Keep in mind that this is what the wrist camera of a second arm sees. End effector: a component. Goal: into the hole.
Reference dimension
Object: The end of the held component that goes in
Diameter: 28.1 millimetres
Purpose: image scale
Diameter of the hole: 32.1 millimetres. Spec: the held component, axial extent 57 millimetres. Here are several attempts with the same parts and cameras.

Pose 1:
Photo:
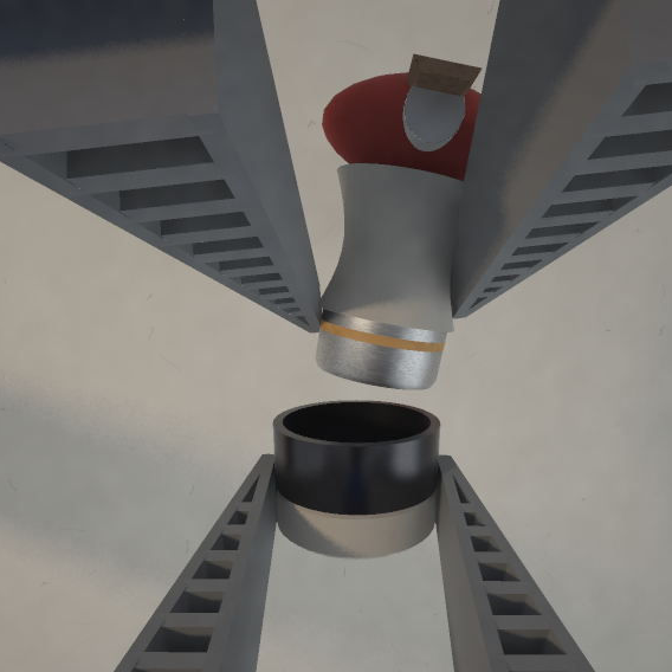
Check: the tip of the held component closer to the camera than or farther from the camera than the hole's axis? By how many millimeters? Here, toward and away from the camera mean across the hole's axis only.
Farther, 9.1 mm
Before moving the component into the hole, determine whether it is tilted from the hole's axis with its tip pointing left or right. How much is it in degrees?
Left, 10 deg
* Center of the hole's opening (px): [356, 419]

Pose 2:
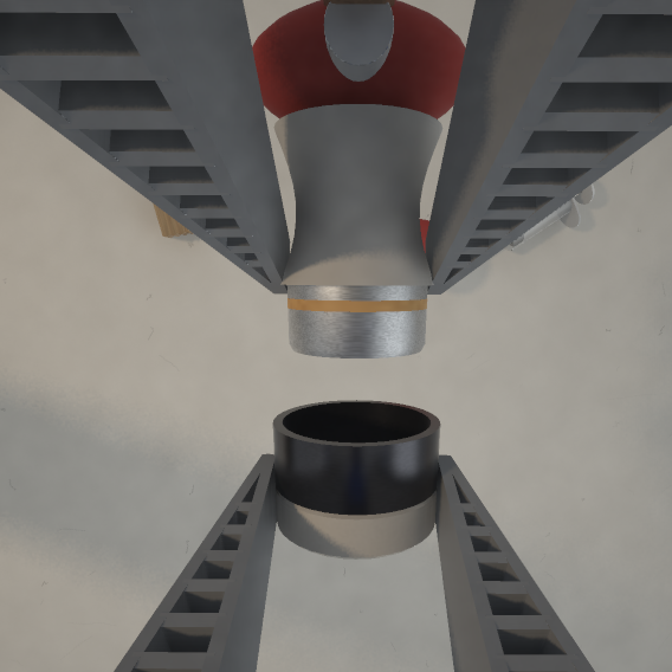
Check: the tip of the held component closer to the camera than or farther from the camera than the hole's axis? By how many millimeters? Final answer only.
0.0 mm
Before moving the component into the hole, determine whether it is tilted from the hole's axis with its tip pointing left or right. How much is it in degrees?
0 deg
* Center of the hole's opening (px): [356, 419]

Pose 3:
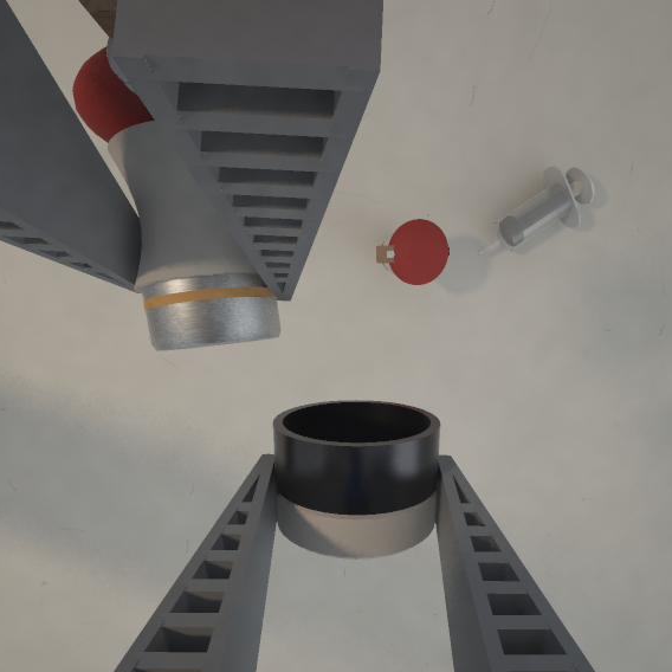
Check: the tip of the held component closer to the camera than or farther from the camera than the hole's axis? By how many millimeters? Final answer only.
Farther, 12.0 mm
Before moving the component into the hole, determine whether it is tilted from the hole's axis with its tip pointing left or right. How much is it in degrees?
Right, 6 deg
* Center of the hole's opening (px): [356, 419]

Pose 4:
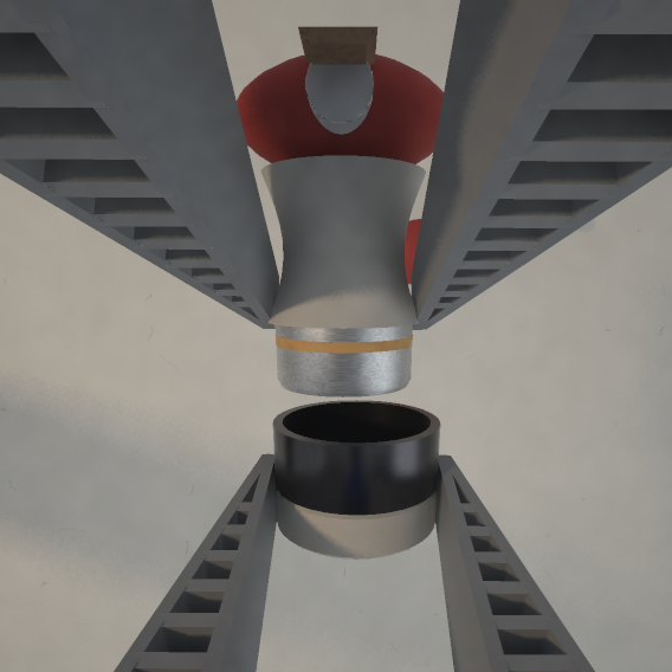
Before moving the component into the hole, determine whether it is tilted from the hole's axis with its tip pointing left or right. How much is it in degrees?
0 deg
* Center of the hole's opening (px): [356, 419]

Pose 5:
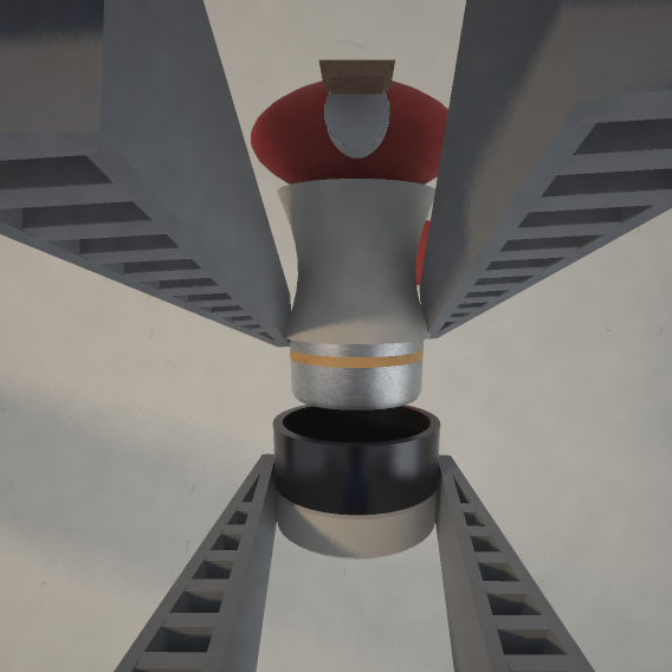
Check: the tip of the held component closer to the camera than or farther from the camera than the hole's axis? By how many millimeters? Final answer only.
Farther, 1.9 mm
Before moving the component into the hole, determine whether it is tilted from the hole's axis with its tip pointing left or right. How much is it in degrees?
0 deg
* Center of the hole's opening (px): [356, 419]

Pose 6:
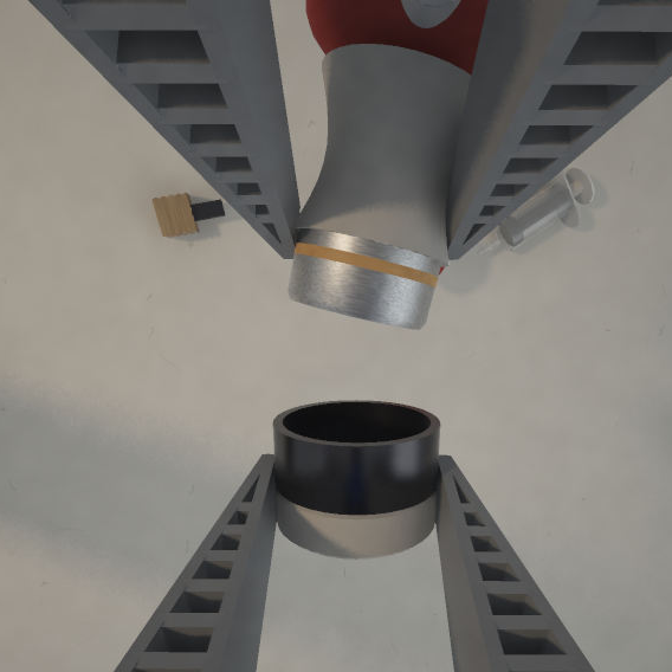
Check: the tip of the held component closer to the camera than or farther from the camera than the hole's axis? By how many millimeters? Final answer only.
Closer, 2.2 mm
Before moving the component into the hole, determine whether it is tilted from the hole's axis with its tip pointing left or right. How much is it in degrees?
Left, 13 deg
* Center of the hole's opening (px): [356, 419]

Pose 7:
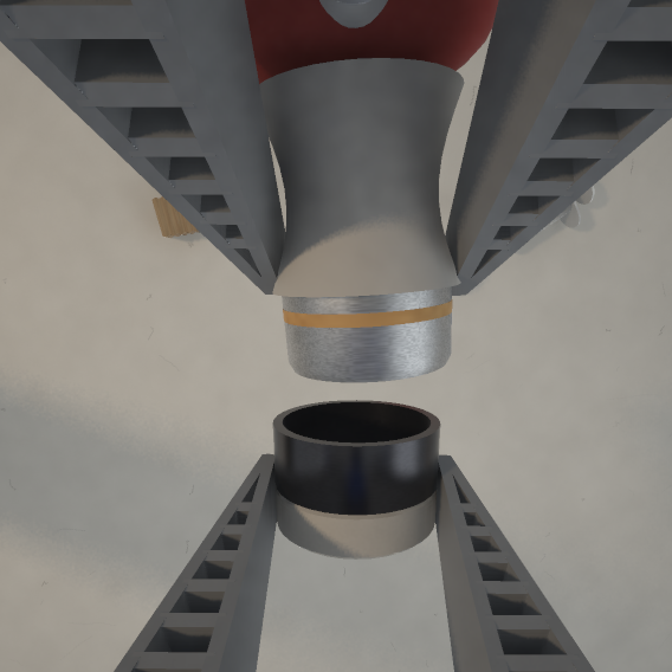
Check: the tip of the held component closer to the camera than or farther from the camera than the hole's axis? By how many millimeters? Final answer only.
Closer, 17.4 mm
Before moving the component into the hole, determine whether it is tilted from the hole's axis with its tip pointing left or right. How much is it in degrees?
Right, 3 deg
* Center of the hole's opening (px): [356, 419]

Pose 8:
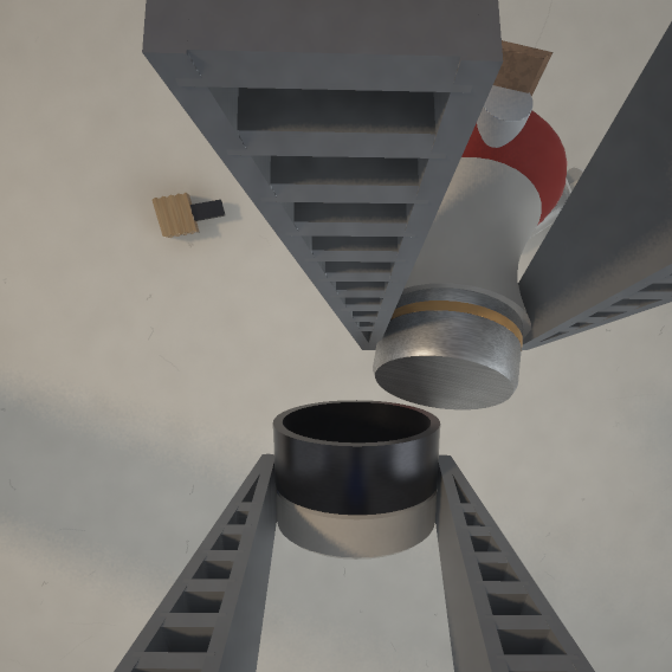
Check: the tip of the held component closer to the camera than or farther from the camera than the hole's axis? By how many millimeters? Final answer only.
Closer, 7.4 mm
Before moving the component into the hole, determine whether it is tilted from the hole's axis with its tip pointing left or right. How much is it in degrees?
Left, 7 deg
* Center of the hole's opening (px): [356, 419]
